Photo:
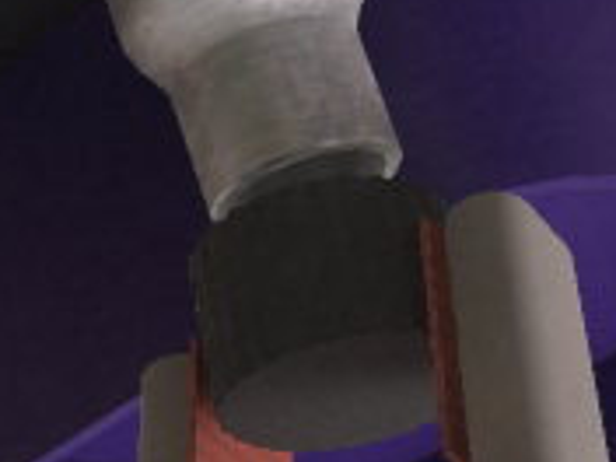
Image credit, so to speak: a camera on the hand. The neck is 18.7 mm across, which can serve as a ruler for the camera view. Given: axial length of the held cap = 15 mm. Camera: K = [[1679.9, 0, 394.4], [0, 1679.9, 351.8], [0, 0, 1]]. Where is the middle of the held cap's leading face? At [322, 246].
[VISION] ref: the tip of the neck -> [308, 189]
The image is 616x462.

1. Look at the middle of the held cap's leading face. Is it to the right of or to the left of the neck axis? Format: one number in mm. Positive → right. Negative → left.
-0.6
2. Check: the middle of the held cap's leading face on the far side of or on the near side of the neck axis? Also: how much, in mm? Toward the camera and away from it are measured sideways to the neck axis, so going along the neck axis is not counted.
Near side, 1.2 mm
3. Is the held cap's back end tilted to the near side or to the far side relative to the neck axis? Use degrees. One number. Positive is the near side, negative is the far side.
9.9
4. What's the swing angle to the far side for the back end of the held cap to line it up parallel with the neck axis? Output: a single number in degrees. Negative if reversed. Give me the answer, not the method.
9.9
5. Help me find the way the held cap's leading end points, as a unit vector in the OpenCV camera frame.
[-0.20, -0.89, 0.41]
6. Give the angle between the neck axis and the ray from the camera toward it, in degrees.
69.6°
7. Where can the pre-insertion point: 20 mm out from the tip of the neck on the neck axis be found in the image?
[378, 387]
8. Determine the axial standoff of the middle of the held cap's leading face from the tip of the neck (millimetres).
6.1 mm
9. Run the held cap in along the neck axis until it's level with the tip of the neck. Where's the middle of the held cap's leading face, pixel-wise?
[300, 187]
